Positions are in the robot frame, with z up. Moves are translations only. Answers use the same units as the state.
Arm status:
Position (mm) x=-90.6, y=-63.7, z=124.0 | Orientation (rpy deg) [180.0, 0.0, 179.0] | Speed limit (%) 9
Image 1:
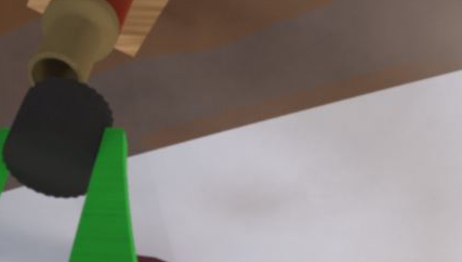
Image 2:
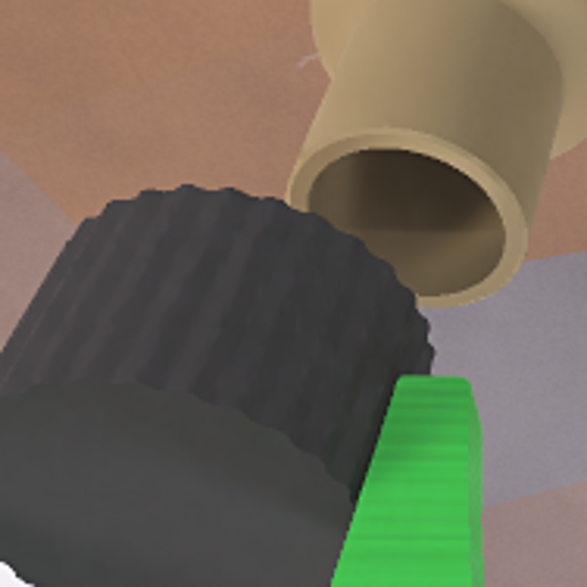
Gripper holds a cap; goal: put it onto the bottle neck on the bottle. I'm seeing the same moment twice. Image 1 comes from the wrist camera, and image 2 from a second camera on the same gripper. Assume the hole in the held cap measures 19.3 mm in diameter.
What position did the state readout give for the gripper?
x=-90.6, y=-63.7, z=124.0
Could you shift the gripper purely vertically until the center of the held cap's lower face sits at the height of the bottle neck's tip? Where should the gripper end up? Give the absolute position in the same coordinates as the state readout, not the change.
x=-90.6, y=-63.7, z=111.1
